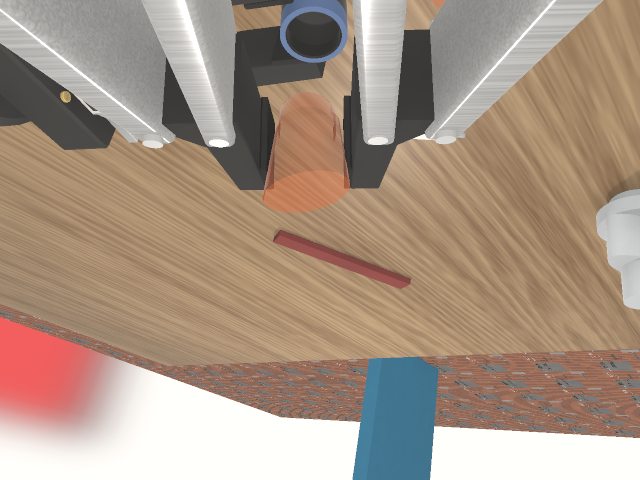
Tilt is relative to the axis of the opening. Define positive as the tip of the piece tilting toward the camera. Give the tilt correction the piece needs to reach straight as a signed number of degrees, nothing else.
16
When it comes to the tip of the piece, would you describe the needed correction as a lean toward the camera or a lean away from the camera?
Toward
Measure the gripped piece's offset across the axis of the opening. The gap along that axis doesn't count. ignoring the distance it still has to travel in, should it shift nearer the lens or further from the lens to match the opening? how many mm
nearer the lens, 2.9 mm
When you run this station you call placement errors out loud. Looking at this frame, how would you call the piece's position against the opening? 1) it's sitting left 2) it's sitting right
1
